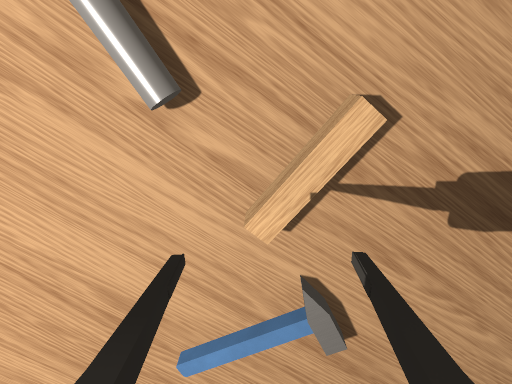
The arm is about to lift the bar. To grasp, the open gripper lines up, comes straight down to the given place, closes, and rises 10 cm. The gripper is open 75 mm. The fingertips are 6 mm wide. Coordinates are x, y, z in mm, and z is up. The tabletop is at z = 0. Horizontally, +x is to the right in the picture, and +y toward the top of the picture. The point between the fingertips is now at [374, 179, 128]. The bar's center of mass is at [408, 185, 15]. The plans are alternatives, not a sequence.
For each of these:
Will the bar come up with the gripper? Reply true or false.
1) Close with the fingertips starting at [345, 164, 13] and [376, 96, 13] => false
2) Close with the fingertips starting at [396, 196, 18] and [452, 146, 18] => true
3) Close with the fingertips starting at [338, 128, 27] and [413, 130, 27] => false
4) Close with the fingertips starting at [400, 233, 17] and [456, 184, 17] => true
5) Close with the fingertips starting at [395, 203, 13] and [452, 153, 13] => true
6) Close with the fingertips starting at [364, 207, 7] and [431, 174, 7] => true
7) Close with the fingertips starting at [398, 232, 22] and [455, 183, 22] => true
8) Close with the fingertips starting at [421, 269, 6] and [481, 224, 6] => false
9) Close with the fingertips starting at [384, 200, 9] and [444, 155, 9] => true
